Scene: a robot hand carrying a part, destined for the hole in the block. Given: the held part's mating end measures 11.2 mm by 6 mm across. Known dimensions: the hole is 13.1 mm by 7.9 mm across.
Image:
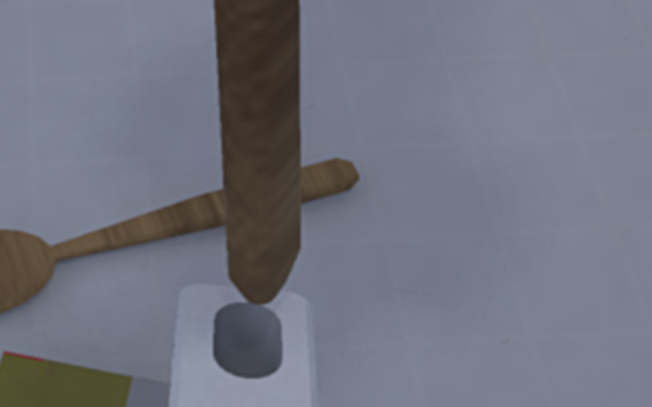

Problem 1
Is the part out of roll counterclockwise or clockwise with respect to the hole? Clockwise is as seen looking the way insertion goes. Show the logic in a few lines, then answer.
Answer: Across its leading end, its midline runs from [251, 282] to [280, 290]
Matched to the hole, that would run from [249, 286] to [281, 286]
So it's rolled about 26° clockwise
=> Clockwise

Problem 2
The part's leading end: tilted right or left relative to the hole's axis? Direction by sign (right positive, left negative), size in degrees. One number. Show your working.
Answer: Leading end at [265, 286]
30 mm back along its center line: [259, 53]
If it were straight, that would be at [299, 53]
The difference has a component of 40.4 px left
At about 10.11 px/mm, that's 40.4 / 10.11 = 4.0 mm
Its back end leans asin(4.0 / 30) = 8° that way, so its leading end points right
=> +8

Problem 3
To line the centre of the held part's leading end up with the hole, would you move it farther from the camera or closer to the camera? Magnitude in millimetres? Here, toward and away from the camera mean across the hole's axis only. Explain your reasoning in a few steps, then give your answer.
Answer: Leading end at [265, 286], hole at [247, 338]
Gap along the axis ≈ 5.4 mm
Pushed straight in, it lands at [260, 322]
Its miss has a component of 18.4 px farther from the camera
Scale that way ≈ 5.67 px/mm
Offset = 18.4 / 5.67 = 3.2 mm
=> 3.2 mm closer

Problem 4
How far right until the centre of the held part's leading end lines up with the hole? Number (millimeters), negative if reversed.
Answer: -1.2
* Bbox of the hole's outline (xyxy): [212, 302, 282, 378]
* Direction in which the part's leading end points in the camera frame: [0.10, 0.83, 0.55]
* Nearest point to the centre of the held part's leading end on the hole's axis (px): [252, 303]
